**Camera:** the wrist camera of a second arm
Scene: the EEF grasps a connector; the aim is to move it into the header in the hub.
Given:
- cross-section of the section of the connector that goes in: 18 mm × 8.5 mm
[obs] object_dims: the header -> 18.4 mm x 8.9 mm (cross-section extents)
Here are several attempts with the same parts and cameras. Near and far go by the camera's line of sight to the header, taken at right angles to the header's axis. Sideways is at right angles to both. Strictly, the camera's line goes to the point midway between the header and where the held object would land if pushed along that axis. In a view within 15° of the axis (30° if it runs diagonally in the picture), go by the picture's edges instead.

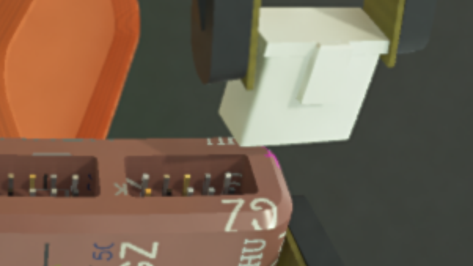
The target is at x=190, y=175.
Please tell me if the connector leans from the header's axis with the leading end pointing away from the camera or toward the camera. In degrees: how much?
Toward, 3°
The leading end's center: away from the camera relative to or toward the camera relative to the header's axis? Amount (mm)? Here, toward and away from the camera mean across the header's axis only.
Away, 7 mm
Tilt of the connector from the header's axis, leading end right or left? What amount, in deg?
Left, 6°
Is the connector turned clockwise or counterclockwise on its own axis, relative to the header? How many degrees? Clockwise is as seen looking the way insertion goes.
Counterclockwise, 11°
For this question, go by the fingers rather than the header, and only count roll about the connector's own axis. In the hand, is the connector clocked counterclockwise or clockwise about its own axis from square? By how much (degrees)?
Counterclockwise, 5°

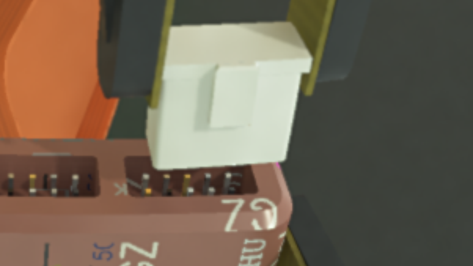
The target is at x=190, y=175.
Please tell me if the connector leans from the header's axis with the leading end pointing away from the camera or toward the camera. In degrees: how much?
0°
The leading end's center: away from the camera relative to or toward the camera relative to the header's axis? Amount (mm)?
Toward, 1 mm
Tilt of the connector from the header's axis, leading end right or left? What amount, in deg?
Right, 2°
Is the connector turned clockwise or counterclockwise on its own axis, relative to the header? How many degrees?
Counterclockwise, 1°
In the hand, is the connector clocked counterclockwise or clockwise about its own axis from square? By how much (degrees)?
Clockwise, 7°

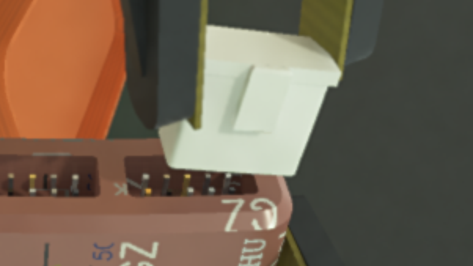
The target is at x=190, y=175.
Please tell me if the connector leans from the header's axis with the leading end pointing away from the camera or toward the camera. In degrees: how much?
Toward, 6°
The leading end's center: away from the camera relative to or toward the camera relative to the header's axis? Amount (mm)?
Toward, 1 mm
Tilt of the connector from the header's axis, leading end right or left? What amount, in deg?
Left, 7°
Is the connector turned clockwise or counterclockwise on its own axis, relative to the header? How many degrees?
Counterclockwise, 2°
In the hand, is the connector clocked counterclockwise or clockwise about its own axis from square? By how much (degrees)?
Clockwise, 17°

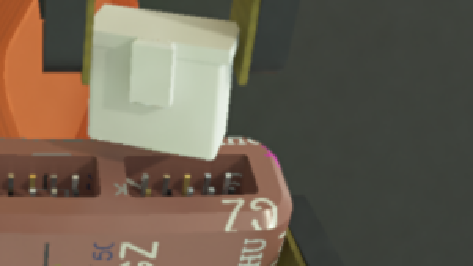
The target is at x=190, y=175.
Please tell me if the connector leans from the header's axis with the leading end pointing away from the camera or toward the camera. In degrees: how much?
Toward, 7°
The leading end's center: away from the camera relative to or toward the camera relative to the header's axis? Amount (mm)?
Away, 2 mm
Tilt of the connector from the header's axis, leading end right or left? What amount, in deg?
Right, 3°
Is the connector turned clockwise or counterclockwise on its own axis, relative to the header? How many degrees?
Clockwise, 23°
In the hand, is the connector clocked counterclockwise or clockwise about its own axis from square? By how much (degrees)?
Clockwise, 23°

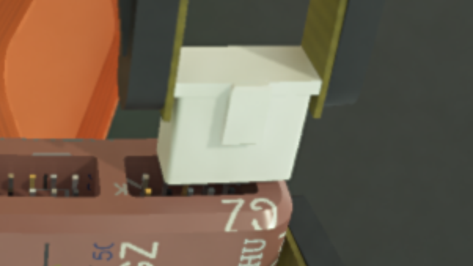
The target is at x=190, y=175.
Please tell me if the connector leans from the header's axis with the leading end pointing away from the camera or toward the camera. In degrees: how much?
Toward, 2°
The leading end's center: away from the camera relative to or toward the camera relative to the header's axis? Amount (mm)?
Away, 2 mm
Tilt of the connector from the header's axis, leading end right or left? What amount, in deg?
0°
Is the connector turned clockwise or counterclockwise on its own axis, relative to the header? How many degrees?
Counterclockwise, 2°
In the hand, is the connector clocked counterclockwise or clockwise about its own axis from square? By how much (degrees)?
0°

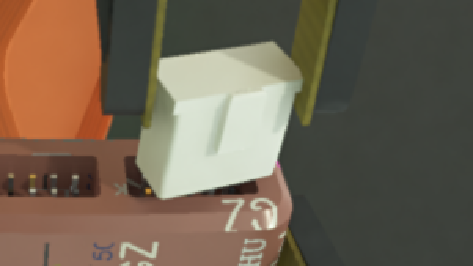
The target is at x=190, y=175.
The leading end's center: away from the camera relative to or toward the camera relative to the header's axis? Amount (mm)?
0 mm
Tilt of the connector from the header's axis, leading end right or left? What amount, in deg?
Left, 3°
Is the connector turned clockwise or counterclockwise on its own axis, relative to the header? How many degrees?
Counterclockwise, 18°
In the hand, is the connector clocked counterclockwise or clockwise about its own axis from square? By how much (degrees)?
Counterclockwise, 18°

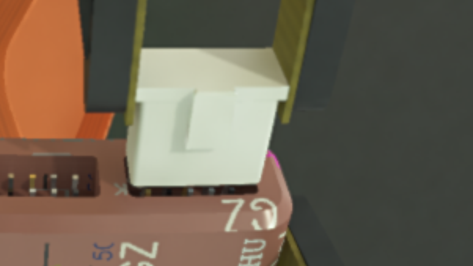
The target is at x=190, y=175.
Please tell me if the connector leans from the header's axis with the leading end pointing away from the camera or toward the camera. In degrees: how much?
0°
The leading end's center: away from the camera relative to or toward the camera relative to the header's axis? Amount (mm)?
0 mm
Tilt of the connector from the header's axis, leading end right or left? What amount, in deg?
0°
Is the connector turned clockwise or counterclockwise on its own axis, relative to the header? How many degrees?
0°
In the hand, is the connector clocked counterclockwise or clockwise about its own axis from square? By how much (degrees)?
0°

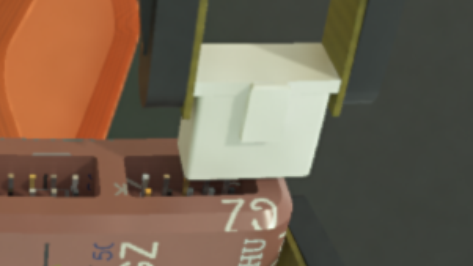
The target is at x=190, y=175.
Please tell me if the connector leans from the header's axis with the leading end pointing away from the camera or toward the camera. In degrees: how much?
0°
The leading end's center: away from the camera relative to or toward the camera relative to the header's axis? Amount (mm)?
Away, 4 mm
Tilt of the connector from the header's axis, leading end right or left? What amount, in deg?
0°
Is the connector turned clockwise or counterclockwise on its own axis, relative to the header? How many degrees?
0°
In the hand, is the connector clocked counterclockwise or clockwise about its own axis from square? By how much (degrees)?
0°
